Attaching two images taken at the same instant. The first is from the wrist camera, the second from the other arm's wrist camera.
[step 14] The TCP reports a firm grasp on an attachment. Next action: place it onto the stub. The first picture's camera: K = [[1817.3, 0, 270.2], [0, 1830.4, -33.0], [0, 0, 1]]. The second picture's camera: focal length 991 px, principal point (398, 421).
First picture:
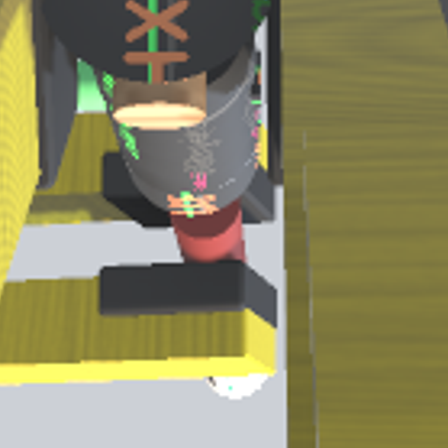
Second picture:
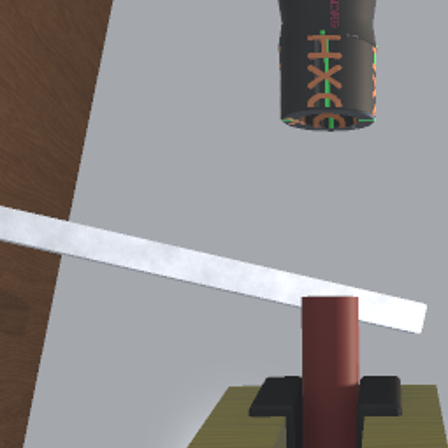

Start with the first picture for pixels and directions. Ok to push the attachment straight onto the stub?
Yes. It's lined up and straight, so push it straight on.
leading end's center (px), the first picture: (192, 149)
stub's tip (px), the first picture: (203, 203)
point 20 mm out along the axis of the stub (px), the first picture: (195, 161)
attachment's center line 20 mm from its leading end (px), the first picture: (182, 95)
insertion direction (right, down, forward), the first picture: [0.01, 0.34, 0.94]
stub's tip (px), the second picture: (329, 297)
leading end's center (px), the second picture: (328, 120)
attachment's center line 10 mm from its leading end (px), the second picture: (327, 50)
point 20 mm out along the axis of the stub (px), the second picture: (328, 158)
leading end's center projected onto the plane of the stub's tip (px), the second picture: (330, 297)
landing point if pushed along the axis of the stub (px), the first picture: (203, 203)
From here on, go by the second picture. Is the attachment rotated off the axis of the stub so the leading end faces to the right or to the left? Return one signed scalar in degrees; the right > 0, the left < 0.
0
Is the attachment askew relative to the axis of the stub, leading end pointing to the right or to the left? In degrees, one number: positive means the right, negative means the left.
0
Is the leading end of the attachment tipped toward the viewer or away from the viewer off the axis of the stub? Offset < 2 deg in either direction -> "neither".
neither
